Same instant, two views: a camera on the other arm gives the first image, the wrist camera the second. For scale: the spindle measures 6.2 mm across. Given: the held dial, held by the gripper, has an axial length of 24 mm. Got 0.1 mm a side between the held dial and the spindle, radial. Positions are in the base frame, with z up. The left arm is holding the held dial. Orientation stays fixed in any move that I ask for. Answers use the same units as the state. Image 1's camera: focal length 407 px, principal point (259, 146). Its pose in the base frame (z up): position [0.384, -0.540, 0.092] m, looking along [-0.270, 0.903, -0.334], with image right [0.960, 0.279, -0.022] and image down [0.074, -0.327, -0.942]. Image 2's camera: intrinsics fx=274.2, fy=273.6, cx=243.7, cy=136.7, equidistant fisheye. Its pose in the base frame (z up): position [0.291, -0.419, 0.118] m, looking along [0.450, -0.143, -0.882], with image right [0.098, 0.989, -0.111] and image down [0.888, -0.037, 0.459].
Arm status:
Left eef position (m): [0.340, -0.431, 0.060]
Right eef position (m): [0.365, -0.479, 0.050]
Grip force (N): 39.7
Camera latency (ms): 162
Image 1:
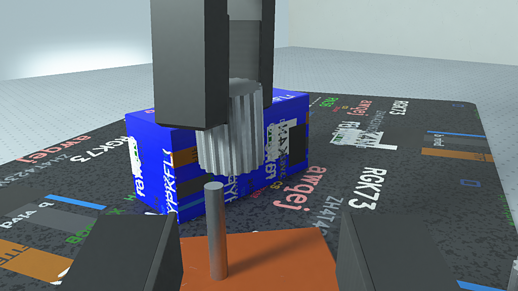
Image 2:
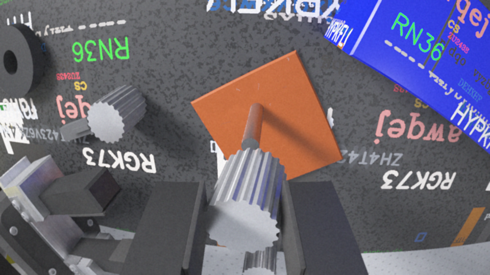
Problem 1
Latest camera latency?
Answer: 162 ms
